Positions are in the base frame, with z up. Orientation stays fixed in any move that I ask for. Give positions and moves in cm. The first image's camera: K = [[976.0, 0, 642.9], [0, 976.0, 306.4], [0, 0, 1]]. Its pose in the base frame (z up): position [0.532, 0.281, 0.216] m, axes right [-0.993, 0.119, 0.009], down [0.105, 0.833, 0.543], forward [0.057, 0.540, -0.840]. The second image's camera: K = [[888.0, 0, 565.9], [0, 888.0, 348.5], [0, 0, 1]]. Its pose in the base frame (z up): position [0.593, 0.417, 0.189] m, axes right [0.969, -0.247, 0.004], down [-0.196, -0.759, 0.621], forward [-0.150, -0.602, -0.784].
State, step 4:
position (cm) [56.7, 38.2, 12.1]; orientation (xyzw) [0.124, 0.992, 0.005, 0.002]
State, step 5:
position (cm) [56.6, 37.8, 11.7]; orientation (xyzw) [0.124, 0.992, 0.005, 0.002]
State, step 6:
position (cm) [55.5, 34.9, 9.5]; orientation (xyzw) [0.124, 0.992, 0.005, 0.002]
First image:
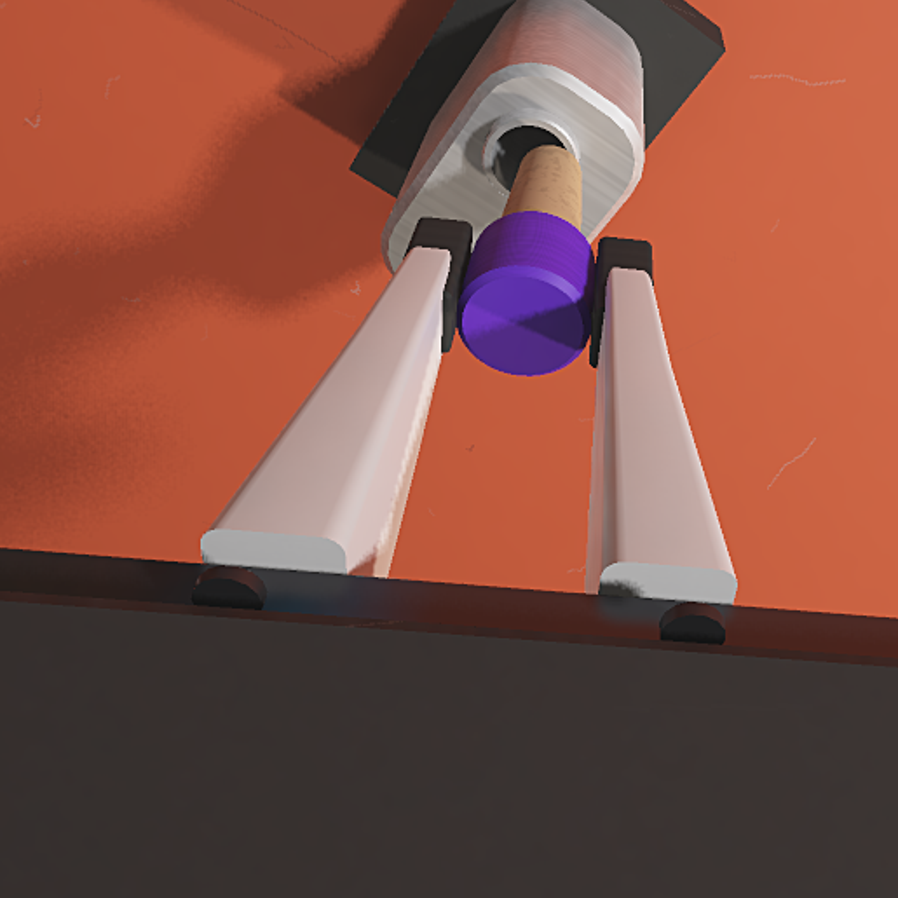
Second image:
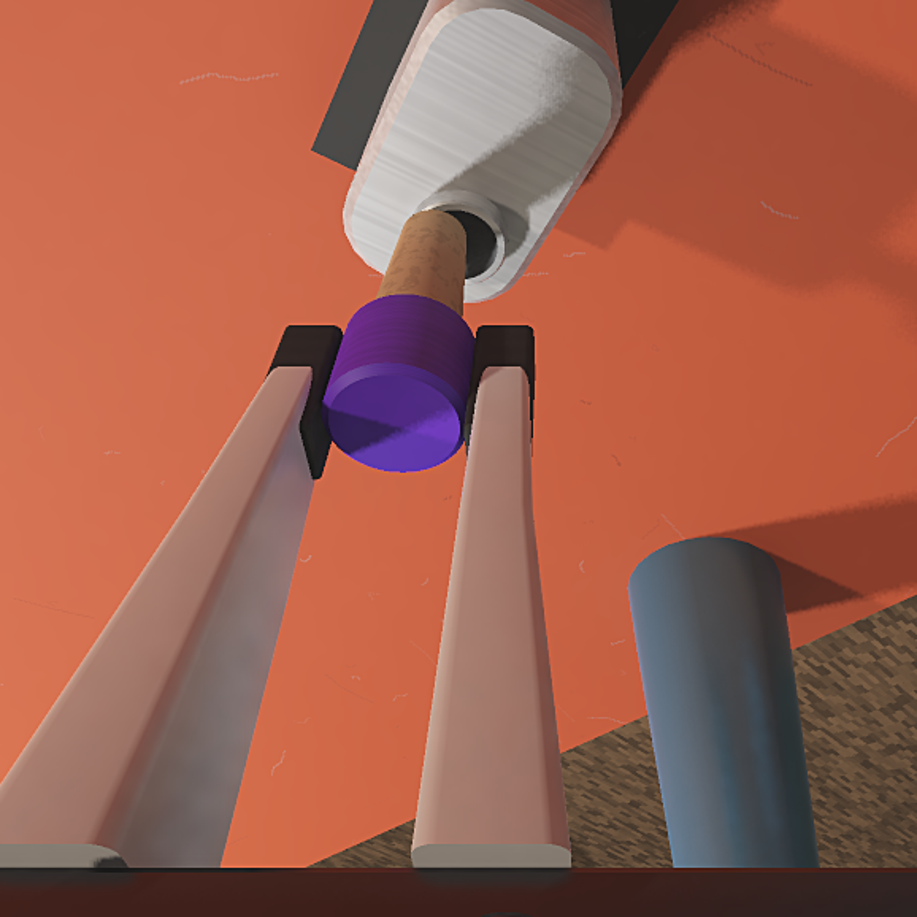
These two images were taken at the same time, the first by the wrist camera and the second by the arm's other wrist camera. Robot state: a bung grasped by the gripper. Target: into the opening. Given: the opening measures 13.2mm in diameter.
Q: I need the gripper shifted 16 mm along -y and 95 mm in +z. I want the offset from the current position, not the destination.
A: [0.0, -1.6, 9.5]
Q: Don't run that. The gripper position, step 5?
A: [56.6, 37.8, 11.7]
